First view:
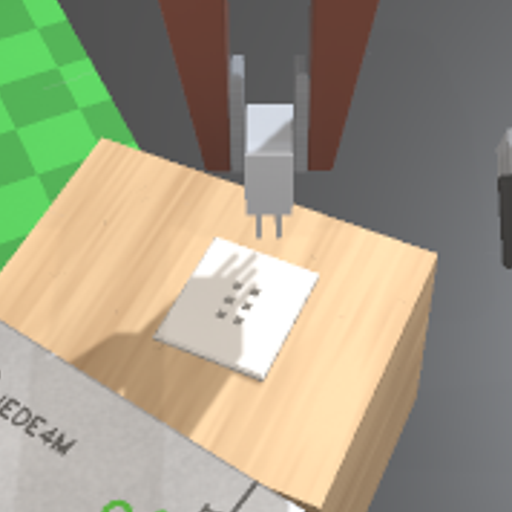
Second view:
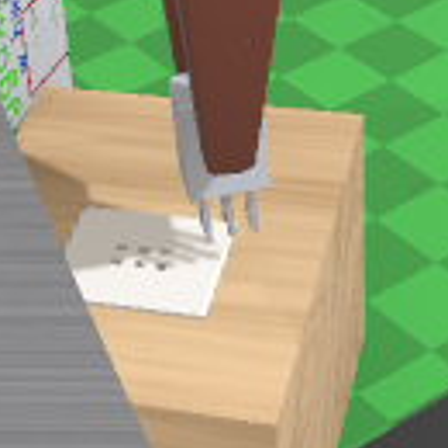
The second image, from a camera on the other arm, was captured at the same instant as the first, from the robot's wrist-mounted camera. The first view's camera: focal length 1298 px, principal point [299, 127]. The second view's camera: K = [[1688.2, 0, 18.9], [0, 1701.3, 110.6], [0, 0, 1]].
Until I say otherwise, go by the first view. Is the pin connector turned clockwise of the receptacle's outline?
No.
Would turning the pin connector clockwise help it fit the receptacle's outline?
Yes.
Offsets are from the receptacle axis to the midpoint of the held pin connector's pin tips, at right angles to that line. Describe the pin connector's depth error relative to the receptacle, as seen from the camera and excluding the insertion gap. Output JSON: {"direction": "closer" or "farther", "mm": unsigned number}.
{"direction": "farther", "mm": 9}
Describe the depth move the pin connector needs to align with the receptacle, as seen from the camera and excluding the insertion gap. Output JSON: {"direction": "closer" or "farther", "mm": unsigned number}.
{"direction": "closer", "mm": 9}
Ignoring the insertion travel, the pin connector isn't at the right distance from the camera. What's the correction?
Bring it closer to the camera.
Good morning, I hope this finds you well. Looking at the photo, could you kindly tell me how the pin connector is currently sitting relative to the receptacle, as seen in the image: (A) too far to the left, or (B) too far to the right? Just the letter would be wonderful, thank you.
B
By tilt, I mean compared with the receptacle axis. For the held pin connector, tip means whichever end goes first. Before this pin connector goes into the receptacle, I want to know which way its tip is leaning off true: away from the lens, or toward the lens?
Away from the lens
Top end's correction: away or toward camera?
away
